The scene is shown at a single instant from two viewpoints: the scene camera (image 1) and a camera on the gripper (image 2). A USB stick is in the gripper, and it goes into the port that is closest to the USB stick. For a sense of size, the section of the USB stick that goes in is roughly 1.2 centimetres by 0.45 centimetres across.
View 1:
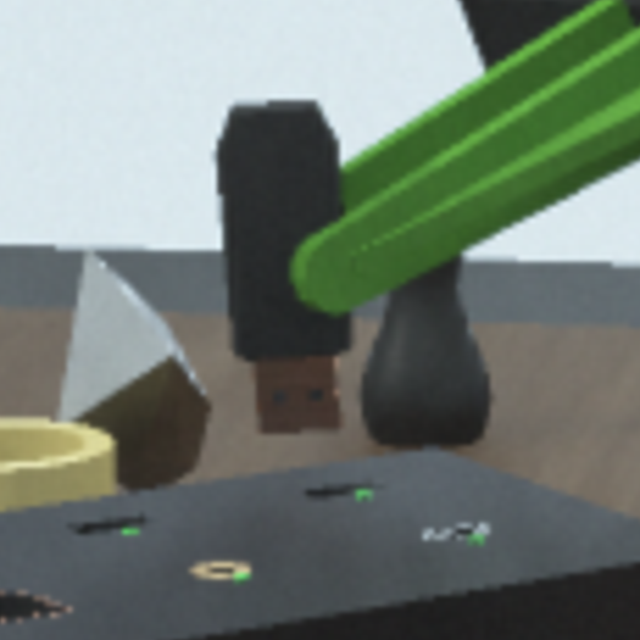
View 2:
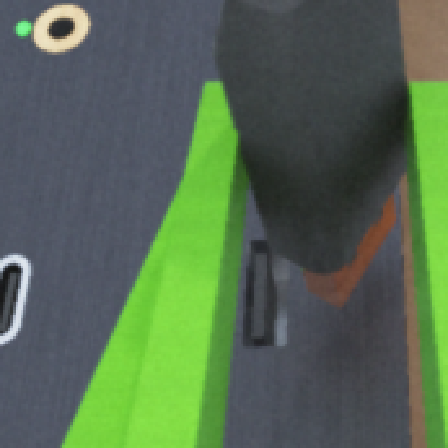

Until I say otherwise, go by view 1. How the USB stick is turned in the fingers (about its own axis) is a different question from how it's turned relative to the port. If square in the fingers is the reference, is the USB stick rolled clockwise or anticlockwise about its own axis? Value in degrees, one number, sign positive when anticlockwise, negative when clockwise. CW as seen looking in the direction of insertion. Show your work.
Across its tip, its midline runs from [259, 431] to [341, 426]
Square in the fingers, that would run from [265, 437] to [335, 420]
So it's rolled about 32° clockwise
Final answer: -32

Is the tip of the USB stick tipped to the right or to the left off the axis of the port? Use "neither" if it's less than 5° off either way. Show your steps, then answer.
Tip at [300, 428]
30 mm back along its center line: [283, 229]
If it were straight, that would be at [296, 225]
The difference has a component of 12.6 px to the left
At about 6.96 px/mm, that's 12.6 / 6.96 = 1.8 mm
Its top leans asin(1.8 / 30) = 3° that way, so its tip points to the right
Final answer: neither

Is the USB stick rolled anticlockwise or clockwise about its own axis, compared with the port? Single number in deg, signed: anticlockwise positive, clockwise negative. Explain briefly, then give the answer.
Across its tip, its midline runs from [259, 431] to [341, 426]
Matched to the port, that would run from [265, 437] to [335, 420]
So it's rolled about 32° clockwise
Final answer: -32

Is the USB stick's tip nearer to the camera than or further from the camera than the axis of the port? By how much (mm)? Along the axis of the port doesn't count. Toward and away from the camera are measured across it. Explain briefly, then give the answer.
View 1: tip at [300, 428], port at [343, 490]
View 2: tip at [352, 254], port at [266, 291]
Let g be the gap along the axis, d the offset away from view 1's camera, and s the offset to the right in view 1
s ≈ -6.1 mm
In view 1 it looks 9.1 mm out along the axis: 0.97 g + 0.23 d = 9.1
In view 2 it looks 0.5 mm out along the axis: 0.39 g - 0.7 d - 0.6 s = 0.5
Solving: g = 7.3 mm, d = 8.6 mm
Final answer: 8.6 mm further

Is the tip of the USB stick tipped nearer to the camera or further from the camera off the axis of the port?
Further

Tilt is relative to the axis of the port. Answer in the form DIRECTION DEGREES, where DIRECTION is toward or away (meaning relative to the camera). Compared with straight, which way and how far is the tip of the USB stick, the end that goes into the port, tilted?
away 4
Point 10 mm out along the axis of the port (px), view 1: [342, 422]
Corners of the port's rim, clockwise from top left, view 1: [297, 492], [370, 481], [388, 487], [315, 498]
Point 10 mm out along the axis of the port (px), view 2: [255, 254]
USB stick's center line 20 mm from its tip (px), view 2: [333, 151]
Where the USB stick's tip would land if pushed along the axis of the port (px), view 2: [356, 281]
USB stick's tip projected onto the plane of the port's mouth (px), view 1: [301, 477]
